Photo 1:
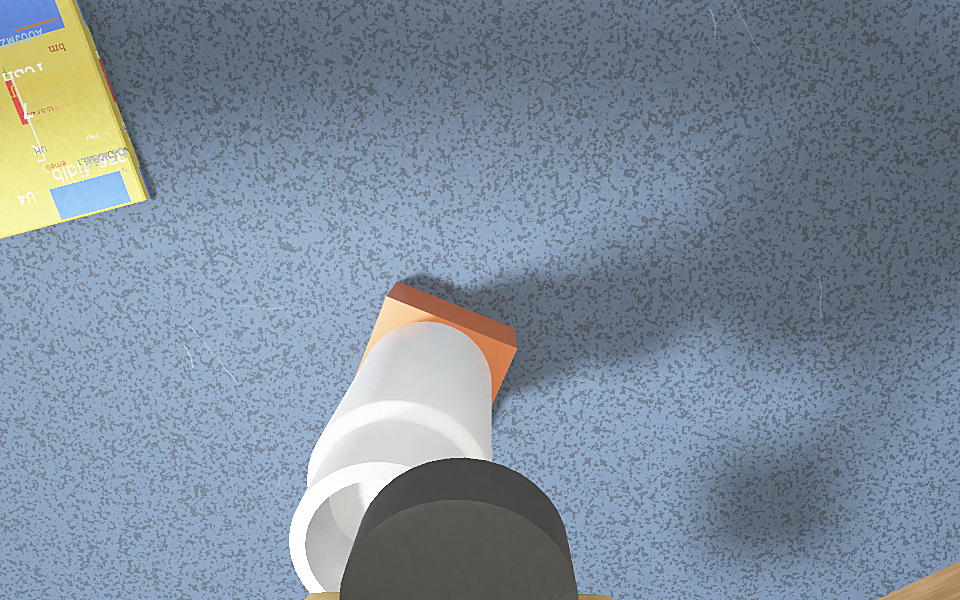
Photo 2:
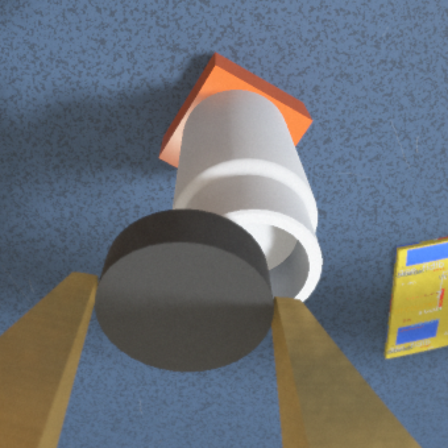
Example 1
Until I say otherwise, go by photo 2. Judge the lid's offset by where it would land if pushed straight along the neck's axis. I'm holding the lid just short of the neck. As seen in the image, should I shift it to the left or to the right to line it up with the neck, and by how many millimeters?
To the right, 15.2 mm
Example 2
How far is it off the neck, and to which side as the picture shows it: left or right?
15.2 mm to the left
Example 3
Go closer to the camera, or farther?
Farther.
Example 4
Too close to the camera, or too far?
Too close.
